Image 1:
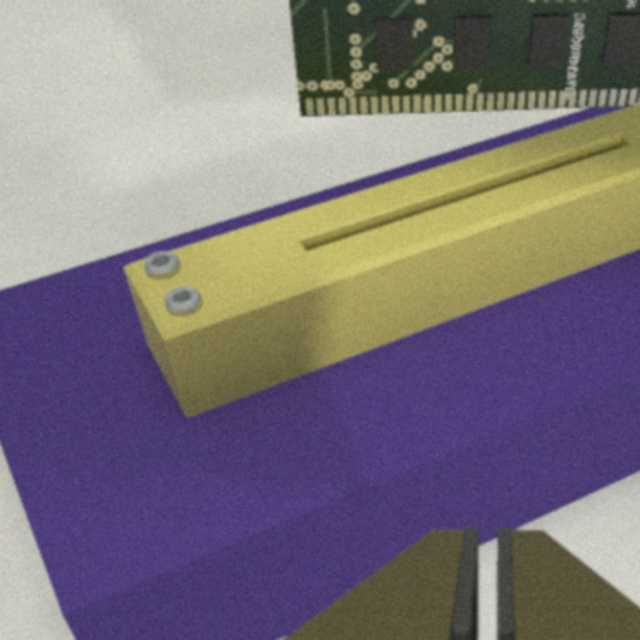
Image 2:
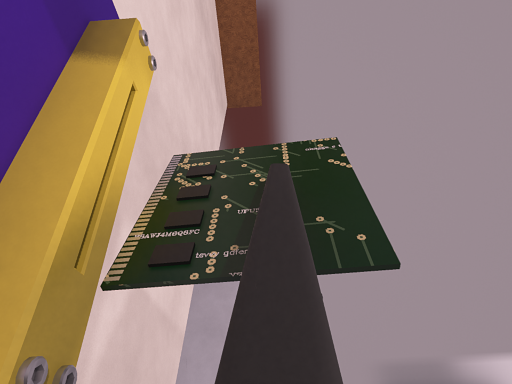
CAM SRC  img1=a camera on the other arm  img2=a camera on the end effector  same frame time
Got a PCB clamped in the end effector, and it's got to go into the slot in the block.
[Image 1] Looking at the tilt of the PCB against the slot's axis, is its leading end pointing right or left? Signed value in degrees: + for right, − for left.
-2
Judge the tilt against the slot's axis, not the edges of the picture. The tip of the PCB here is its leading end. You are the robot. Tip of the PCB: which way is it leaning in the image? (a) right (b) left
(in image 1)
b
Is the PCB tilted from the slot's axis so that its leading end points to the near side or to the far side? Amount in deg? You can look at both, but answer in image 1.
3 degrees to the far side
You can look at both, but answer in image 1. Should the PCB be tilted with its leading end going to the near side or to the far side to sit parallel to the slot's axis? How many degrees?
3 degrees to the near side
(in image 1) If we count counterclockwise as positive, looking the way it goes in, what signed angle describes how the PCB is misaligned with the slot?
-22°
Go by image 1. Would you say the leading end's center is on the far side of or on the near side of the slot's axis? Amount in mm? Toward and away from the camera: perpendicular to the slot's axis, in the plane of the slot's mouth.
15.2 mm to the far side
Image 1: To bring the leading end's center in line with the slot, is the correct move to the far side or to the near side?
near side
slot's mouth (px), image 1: (474, 187)
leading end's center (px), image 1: (479, 109)
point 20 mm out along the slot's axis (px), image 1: (474, 90)
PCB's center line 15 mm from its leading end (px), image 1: (482, 37)
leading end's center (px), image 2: (147, 203)
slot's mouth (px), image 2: (113, 158)
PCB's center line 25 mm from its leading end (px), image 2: (225, 196)
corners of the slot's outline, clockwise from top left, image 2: (133, 82), (137, 90), (83, 272), (75, 266)
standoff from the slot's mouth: 7.3 mm
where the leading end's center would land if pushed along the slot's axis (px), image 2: (124, 205)
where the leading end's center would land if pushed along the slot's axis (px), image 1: (478, 142)
